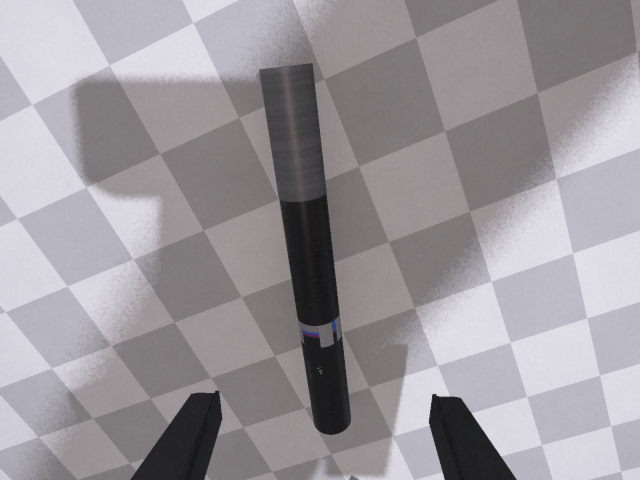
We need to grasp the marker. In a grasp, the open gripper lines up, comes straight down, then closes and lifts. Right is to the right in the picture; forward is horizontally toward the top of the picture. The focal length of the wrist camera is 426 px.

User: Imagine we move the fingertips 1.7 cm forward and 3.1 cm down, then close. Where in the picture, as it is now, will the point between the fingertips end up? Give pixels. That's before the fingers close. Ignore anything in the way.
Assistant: (325, 306)

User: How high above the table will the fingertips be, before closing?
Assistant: 1.1 cm

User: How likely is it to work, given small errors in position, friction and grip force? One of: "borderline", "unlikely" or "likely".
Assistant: borderline

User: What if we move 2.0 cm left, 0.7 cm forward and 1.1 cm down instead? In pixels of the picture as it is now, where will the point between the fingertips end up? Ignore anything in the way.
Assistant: (265, 364)

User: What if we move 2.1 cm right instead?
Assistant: (392, 407)

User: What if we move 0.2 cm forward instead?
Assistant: (325, 400)
